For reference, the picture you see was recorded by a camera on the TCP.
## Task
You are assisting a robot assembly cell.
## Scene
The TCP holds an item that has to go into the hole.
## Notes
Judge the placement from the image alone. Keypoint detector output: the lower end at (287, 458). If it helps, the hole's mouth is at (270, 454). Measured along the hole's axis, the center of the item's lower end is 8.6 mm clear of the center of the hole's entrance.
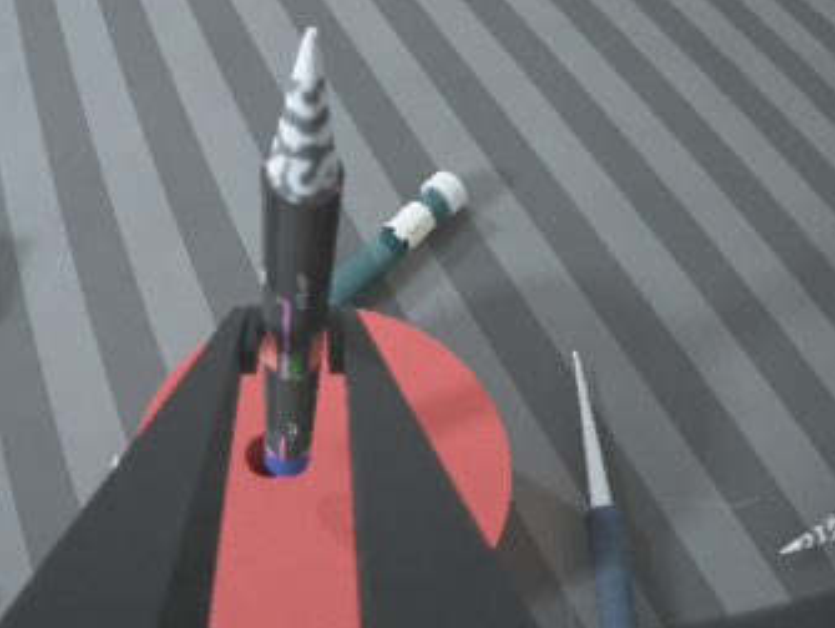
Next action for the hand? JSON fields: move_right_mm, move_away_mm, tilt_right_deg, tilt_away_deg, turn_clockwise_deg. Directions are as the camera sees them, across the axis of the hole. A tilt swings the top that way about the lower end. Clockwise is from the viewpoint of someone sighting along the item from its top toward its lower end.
{"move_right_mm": -3.6, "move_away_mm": 4.7, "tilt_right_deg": -3, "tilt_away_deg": 3, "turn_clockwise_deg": 0}

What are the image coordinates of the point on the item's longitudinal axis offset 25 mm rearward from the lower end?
(289, 416)

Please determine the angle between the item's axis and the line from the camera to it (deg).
19°

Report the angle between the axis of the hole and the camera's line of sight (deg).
21°

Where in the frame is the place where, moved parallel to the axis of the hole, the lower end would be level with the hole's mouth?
(289, 471)
